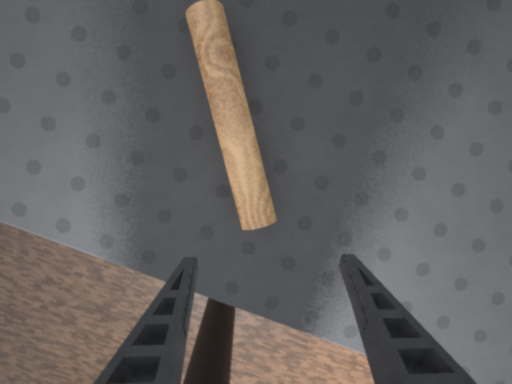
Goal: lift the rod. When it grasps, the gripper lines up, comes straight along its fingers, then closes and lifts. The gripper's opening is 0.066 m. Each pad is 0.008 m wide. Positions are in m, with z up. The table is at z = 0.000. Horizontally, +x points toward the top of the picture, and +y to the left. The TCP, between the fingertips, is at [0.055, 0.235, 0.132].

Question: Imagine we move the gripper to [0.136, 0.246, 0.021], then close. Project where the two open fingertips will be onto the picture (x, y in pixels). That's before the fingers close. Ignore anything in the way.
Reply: [205, 122] and [286, 122]

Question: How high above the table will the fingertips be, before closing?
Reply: 0.021 m

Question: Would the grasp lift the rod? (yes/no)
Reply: yes

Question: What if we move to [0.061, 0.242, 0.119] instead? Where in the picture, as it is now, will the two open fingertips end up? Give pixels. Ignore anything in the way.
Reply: [187, 243] and [317, 241]

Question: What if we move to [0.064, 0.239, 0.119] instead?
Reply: [194, 237] and [324, 234]
